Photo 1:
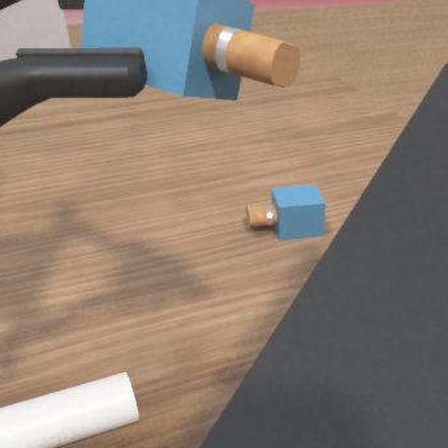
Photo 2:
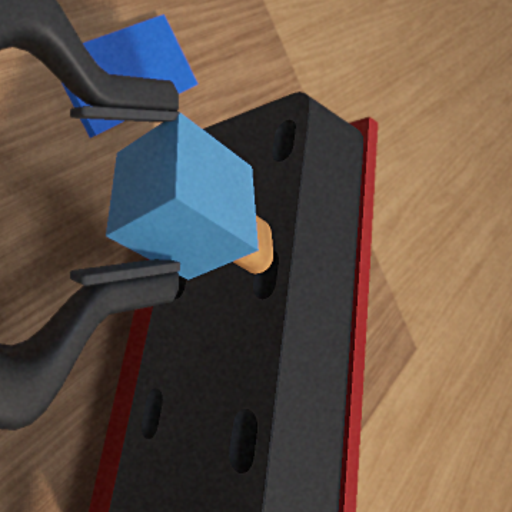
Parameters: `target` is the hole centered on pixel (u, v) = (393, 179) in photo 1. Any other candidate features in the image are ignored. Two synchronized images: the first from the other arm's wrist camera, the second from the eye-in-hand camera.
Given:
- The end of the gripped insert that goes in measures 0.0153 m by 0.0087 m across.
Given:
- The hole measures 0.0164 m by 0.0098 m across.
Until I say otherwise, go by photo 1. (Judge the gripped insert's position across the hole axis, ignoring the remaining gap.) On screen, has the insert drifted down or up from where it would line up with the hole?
Up
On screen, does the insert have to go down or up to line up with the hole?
Down
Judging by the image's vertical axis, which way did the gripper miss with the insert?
Up
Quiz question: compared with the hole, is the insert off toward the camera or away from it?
Toward it
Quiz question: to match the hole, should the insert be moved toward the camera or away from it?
Away from it
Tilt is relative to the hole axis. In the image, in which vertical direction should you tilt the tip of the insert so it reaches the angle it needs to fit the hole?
Up
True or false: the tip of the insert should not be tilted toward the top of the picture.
False
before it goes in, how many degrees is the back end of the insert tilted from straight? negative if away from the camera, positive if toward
-2°
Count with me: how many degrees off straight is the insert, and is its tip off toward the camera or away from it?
2 degrees, toward the camera.
